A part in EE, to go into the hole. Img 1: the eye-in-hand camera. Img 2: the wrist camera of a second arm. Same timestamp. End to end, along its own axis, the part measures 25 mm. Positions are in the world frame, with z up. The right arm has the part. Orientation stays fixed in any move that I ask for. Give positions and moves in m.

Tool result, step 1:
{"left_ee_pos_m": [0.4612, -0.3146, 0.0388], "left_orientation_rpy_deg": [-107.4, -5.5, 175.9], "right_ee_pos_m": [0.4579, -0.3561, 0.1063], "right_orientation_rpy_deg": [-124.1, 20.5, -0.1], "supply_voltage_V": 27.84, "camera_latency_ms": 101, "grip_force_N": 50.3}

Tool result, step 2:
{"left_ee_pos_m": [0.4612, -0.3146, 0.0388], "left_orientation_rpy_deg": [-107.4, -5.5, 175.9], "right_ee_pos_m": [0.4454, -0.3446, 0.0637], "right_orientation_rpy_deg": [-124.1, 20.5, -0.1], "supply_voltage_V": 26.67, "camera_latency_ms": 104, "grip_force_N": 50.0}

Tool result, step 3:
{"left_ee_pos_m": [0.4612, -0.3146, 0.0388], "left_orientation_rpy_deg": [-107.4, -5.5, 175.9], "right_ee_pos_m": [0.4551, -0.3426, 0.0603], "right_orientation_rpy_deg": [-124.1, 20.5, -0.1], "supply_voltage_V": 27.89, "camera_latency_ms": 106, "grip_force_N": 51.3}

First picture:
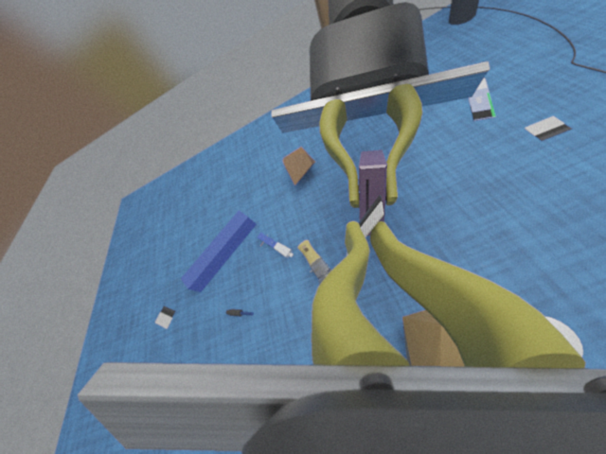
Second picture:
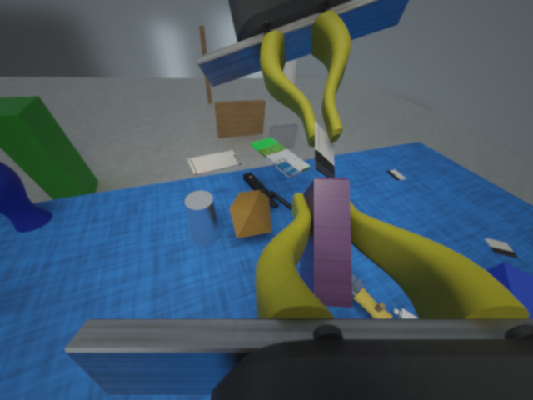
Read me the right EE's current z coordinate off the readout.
0.0603

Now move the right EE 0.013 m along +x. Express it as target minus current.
[0.0130, 0.0000, 0.0000]

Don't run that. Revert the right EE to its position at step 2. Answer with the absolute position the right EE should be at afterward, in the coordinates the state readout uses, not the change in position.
[0.4454, -0.3446, 0.0637]
